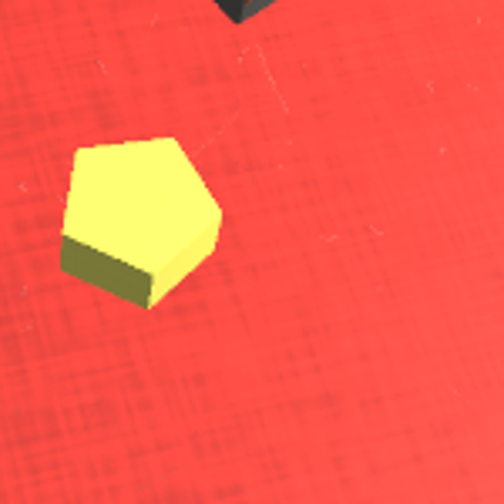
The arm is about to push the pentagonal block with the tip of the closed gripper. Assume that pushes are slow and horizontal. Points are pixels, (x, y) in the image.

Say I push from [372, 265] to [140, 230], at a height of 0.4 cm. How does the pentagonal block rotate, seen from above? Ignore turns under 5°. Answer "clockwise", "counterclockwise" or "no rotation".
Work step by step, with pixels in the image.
In the image, it goes mostly left.
The center of mass is at [135, 219]. Projected to the push's height, it's at [133, 229].
The push's line passes through the center of mass.
Pushing left, through the center of mass, slides it with almost no turn.
Answer: no rotation
